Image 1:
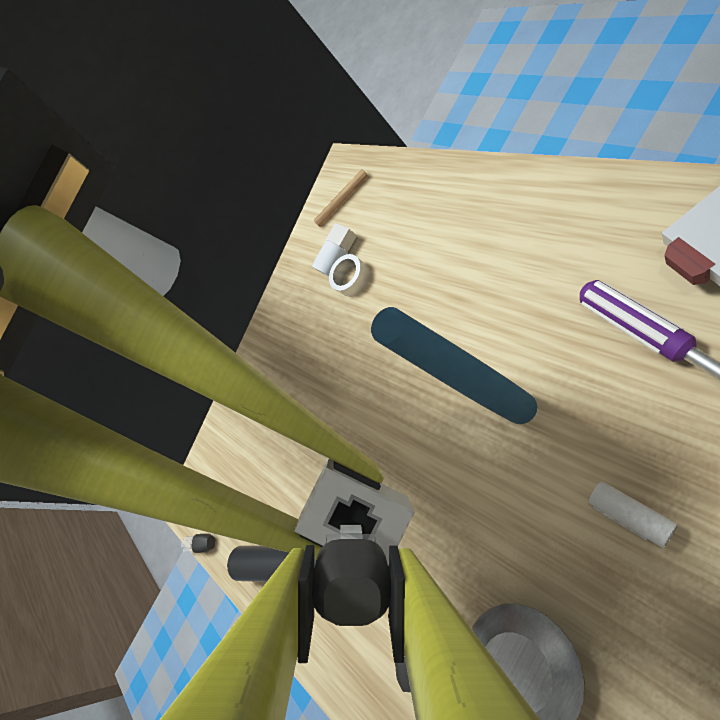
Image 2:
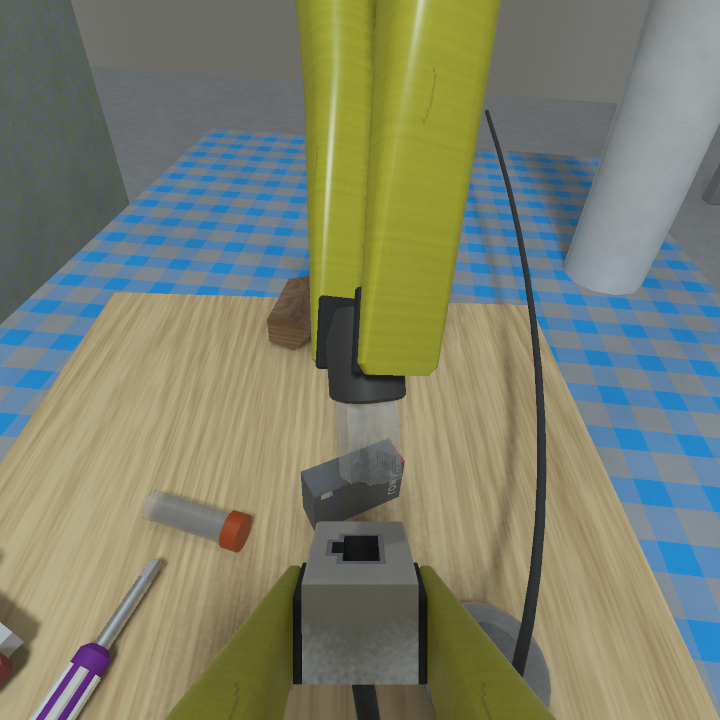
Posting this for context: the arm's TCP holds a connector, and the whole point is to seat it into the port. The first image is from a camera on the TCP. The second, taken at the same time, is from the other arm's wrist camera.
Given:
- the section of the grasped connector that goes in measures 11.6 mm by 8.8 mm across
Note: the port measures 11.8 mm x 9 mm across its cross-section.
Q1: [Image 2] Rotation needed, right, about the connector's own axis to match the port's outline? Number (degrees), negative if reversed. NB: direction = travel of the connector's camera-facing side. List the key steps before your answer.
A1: Across its tip, its midline runs from (350, 480) to (391, 471)
Matched to the port, that would run from (348, 477) to (394, 474)
So it's rolled about 26° right
Final answer: -26
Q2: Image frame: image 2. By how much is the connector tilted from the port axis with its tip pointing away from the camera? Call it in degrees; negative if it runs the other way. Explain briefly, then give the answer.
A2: Tip at (371, 475)
10 mm back along its center line: (368, 424)
If it were straight, that would be at (371, 423)
The difference has a component of 0.2 px closer to the camera
At about 0.86 px/mm, that's 0.2 / 0.86 = 0.2 mm
Its rear end leans asin(0.2 / 10) = 1° that way, so its tip points farther from the camera
Final answer: 1
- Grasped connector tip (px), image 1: (350, 547)
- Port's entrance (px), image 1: (352, 522)
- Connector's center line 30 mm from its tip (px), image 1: (351, 596)
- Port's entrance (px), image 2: (361, 547)
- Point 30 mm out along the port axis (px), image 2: (361, 391)
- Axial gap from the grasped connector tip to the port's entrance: 13.8 mm
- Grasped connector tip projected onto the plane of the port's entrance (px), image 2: (371, 546)
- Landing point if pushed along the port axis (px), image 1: (350, 529)
